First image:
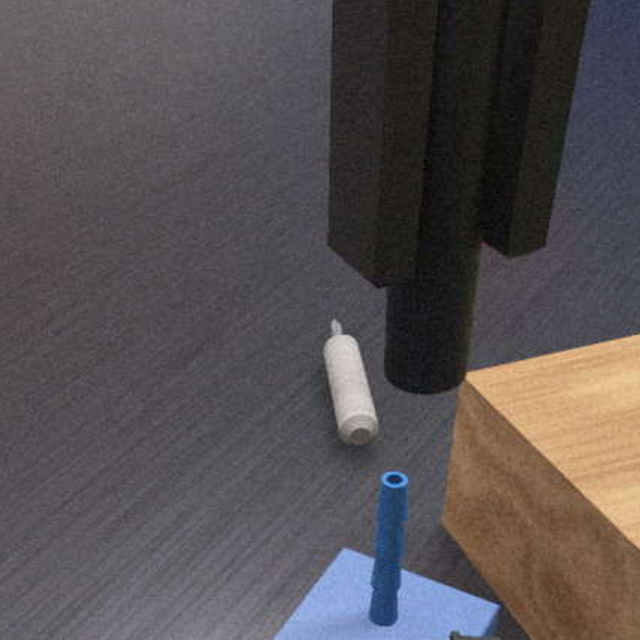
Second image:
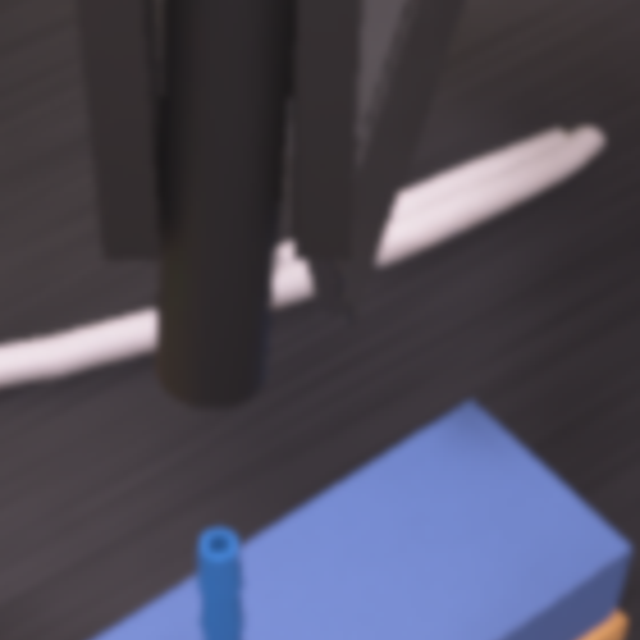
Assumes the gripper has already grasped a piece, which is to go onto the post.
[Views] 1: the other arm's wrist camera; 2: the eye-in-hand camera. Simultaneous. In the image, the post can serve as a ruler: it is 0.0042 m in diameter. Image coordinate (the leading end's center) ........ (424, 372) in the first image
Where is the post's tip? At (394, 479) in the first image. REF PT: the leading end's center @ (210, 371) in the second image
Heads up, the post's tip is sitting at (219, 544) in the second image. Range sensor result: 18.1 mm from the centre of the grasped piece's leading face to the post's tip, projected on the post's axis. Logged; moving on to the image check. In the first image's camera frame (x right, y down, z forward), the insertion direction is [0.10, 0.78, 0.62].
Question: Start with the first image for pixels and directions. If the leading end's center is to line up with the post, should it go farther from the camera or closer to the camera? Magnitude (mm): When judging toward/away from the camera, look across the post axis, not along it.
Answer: farther, 3.2 mm

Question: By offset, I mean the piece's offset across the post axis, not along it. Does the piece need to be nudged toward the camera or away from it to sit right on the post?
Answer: Away from it

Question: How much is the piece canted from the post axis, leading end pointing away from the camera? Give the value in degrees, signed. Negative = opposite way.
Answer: 5

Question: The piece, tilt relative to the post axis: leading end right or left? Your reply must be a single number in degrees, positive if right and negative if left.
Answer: 1

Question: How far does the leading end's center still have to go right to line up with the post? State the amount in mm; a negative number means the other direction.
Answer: -2.3

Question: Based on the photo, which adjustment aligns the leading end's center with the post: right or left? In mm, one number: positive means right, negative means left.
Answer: -2.3
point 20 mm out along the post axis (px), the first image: (406, 341)
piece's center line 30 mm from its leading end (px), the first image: (444, 96)
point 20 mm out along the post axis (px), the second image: (212, 394)
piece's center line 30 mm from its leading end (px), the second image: (228, 58)
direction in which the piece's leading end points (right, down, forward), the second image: [-0.07, 0.61, 0.79]
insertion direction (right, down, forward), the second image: [0.00, 0.56, 0.83]
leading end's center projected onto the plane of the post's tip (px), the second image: (216, 507)
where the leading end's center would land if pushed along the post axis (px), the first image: (411, 497)
